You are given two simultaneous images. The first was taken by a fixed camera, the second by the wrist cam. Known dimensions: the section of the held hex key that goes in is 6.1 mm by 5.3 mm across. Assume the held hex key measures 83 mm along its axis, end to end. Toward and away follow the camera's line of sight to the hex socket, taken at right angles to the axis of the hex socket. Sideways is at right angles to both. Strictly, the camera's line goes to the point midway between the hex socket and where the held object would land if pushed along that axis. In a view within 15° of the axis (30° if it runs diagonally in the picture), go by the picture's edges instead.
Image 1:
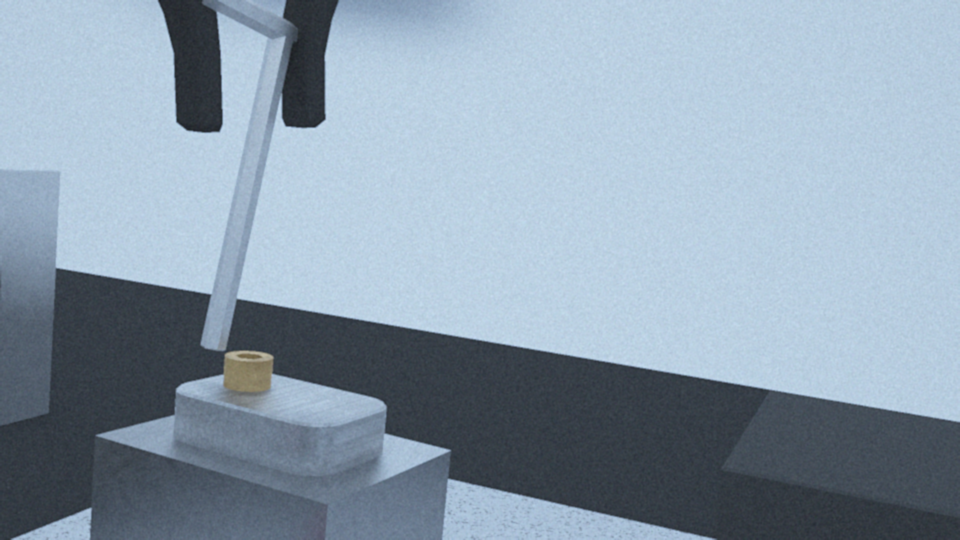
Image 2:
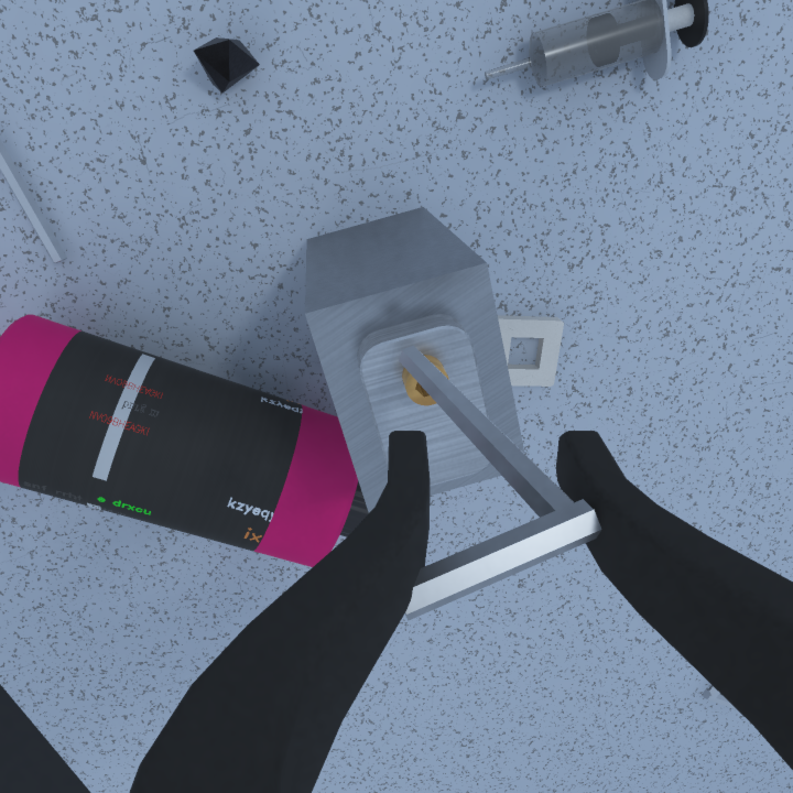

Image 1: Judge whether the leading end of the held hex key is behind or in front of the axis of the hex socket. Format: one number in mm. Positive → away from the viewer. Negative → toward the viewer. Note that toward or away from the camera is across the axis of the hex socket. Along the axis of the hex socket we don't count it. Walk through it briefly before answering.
Image 1: tip at [212, 348], hex socket at [249, 356]
Image 2: tip at [409, 356], hex socket at [427, 385]
Let g be the gap along the axis, d the offset away from image 1's camera, and s the offset to the right in image 1
s ≈ -8.8 mm
In image 1 it looks 1.4 mm out along the axis: 0.98 g + 0.22 d = 1.4
In image 2 it looks -1.4 mm across the axis (right is positive): 0.84 d + 0.54 s = -1.4
Solving: g = 0.5 mm, d = 4.0 mm
So: 4.0

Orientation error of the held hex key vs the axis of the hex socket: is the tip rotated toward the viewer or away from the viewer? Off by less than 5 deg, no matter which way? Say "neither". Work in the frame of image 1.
Toward

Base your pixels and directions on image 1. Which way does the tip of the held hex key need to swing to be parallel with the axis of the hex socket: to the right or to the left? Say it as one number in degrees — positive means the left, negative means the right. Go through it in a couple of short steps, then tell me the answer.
Tip at [212, 348]
50 mm back along its center line: [256, 149]
If it were straight, that would be at [226, 144]
The difference has a component of 29.8 px to the right
At about 4.23 px/mm, that's 29.8 / 4.23 = 7.0 mm
Its rear end leans asin(7.0 / 50) = 8° that way, so its tip points to the left
So: -8
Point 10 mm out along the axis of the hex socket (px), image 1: [252, 315]
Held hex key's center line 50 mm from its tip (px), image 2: [490, 440]
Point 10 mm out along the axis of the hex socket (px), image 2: [434, 400]
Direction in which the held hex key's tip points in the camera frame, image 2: [-0.29, -0.37, 0.88]
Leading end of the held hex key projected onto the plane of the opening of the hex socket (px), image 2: [409, 355]
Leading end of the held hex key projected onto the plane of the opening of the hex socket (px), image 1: [212, 351]
